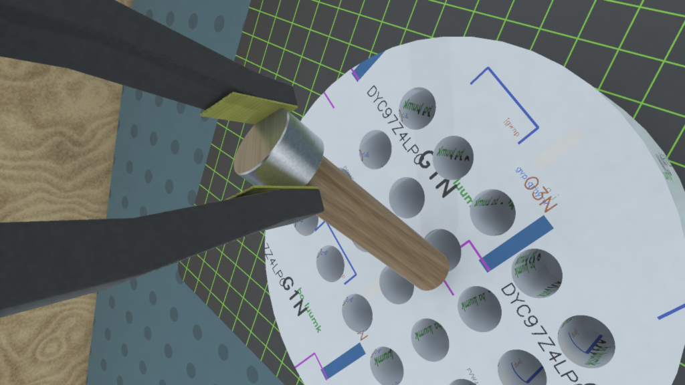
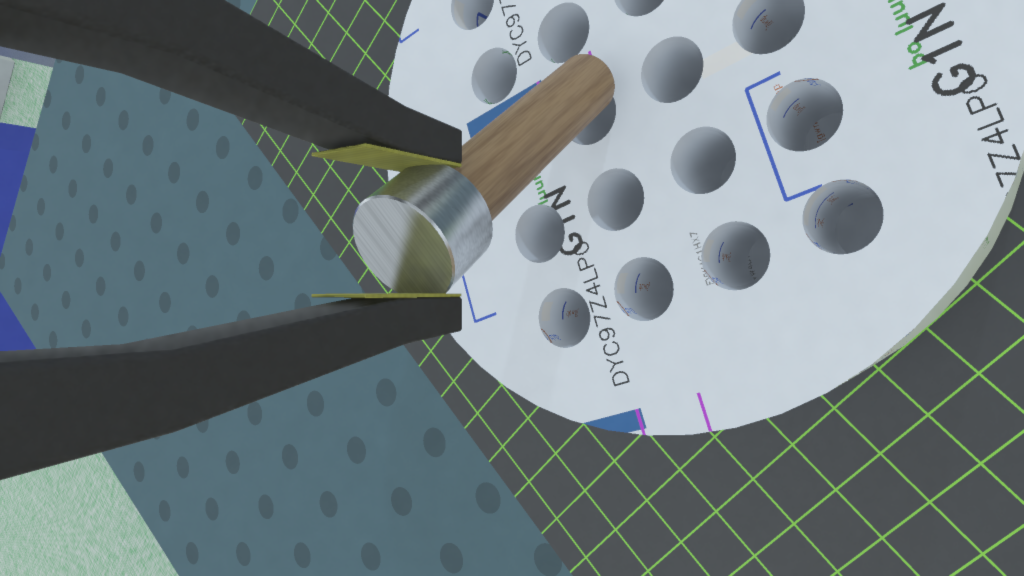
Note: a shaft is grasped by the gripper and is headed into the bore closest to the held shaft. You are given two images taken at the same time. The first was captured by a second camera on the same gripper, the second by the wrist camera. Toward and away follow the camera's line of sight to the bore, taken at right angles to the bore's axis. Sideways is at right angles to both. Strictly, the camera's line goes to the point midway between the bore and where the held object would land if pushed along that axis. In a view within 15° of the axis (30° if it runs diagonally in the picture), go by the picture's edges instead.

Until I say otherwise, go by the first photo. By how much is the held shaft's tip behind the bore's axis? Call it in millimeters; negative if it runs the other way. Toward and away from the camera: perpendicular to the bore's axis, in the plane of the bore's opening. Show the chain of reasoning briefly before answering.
The first photo: tip at (432, 272), bore at (440, 250)
The second photo: tip at (588, 81), bore at (588, 114)
Let g be the gap along the axis, d the offset away from the first photo's camera, and s the offset downward in the first photo
s ≈ 9.1 mm
In the first photo it looks 6.4 mm out along the axis: 0.47 g + 0.88 d - 0.04 s = 6.4
In the second photo it looks 4.2 mm out along the axis: 0.52 g - 0.76 d + 0.39 s = 4.2
Solving: g = 7.0 mm, d = 3.9 mm
=> 3.9

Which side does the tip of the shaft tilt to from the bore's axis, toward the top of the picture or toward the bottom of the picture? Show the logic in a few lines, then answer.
Tip at (432, 272)
50 mm back along its center line: (367, 222)
If it were straight, that would be at (373, 290)
The difference has a component of 67.7 px toward the top of the picture
At about 2.44 px/mm, that's 67.7 / 2.44 = 27.7 mm
Its rear end leans asin(27.7 / 50) = 34° that way, so its tip points toward the bottom of the picture
=> down
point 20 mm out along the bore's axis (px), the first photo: (420, 255)
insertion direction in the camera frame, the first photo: [0.62, -0.01, 0.78]
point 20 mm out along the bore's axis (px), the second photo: (559, 102)
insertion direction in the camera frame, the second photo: [0.57, 0.00, 0.82]
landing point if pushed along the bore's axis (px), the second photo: (598, 86)
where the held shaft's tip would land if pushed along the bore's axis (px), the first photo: (439, 270)

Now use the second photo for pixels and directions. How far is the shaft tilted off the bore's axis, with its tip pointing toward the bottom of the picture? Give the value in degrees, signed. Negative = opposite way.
-29

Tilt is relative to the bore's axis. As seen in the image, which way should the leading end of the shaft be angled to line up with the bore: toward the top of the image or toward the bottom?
bottom
